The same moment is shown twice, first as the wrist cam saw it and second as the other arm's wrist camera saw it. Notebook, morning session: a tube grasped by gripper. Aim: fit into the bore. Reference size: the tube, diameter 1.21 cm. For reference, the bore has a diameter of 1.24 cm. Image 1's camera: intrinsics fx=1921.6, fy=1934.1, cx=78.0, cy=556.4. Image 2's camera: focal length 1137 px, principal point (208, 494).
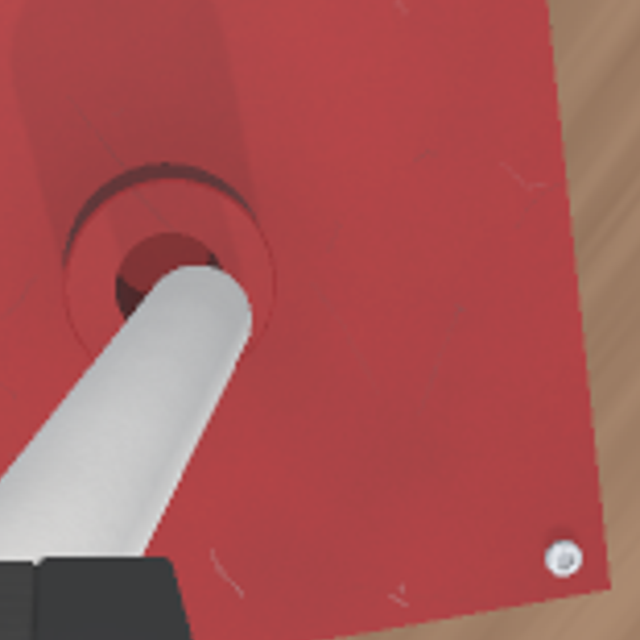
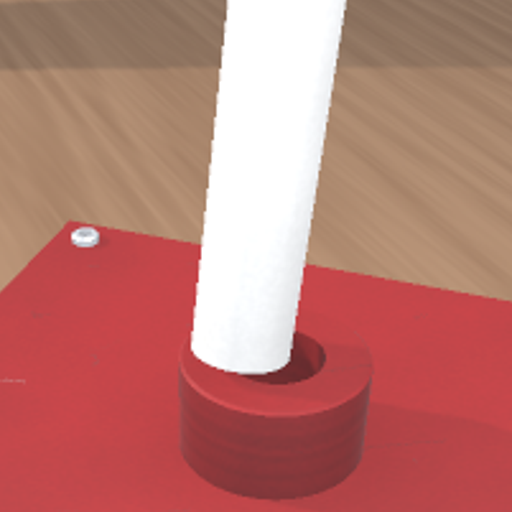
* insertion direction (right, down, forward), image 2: [-0.01, 0.76, 0.65]
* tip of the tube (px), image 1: (197, 319)
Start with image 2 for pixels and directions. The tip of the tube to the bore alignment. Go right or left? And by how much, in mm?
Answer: right, 4.4 mm
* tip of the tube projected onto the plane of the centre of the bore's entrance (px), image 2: (240, 359)
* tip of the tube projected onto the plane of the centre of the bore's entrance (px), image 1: (197, 316)
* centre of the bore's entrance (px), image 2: (275, 355)
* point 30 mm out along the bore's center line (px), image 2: (288, 119)
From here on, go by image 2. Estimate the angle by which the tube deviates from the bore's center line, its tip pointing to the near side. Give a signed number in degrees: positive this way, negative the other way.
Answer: 9
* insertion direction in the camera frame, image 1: [0.00, -0.32, 0.95]
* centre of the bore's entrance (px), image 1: (169, 287)
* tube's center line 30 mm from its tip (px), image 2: (273, 99)
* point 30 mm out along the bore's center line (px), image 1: (183, 347)
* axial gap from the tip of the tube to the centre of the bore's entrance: 1.3 mm
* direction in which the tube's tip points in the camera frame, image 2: [-0.11, 0.84, 0.53]
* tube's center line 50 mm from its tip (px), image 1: (126, 432)
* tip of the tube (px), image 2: (240, 351)
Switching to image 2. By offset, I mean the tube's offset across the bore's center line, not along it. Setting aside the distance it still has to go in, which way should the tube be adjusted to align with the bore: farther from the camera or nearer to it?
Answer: Farther
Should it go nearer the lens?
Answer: No
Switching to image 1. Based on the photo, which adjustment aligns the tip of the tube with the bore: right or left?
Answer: left
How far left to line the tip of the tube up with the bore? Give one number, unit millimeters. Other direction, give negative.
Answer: 3.1
